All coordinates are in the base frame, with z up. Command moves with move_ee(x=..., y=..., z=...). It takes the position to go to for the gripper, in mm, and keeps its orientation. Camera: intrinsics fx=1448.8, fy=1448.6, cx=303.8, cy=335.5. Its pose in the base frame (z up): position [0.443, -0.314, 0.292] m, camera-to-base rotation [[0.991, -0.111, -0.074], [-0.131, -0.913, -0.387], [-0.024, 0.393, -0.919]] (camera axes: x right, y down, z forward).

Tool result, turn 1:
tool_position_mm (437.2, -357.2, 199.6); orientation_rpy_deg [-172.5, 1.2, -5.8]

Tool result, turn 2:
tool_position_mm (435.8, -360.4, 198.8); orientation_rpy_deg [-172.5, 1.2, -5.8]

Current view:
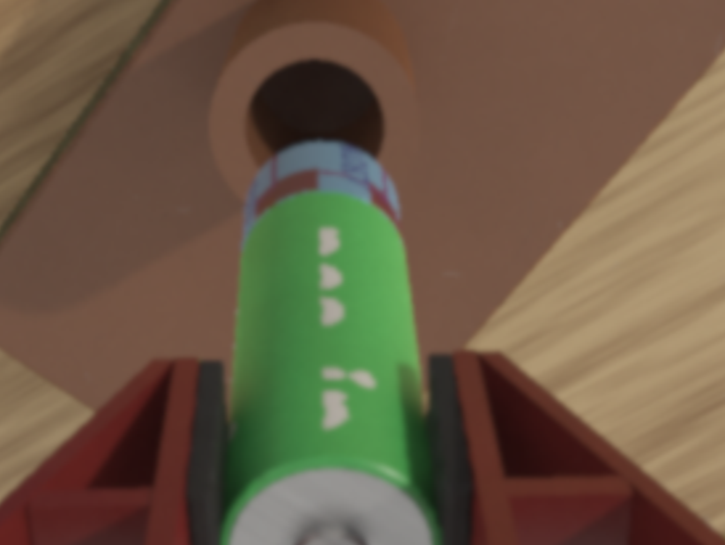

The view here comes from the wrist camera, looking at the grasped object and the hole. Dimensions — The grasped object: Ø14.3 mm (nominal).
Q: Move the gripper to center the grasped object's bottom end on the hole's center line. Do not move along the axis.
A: move_ee(x=434.6, y=-360.6, z=198.8)

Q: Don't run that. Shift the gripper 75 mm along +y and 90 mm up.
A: move_ee(x=435.8, y=-285.4, z=288.8)

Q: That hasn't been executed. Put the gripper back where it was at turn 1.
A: move_ee(x=437.2, y=-357.2, z=199.6)

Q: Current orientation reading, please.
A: [-172.5, 1.2, -5.8]
